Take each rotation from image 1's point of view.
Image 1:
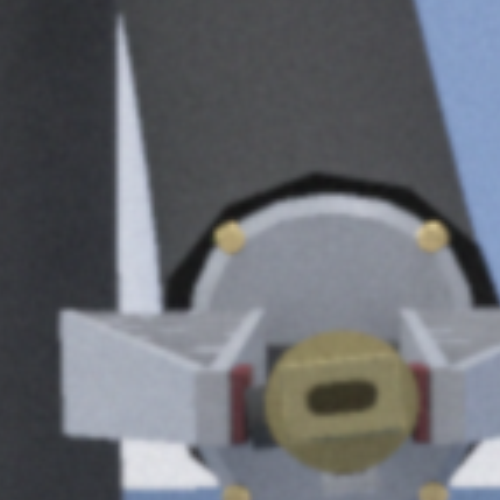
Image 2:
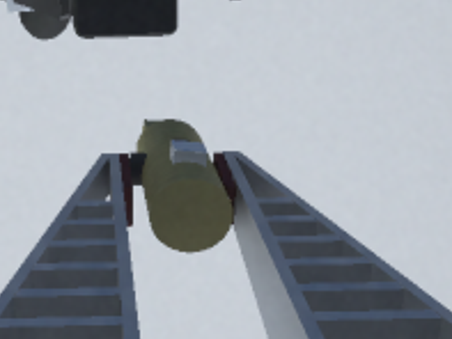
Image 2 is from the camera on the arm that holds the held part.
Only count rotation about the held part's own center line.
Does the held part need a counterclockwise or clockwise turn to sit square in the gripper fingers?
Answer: clockwise
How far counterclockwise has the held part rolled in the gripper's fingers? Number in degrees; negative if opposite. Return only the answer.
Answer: 6
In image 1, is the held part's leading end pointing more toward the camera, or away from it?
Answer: toward
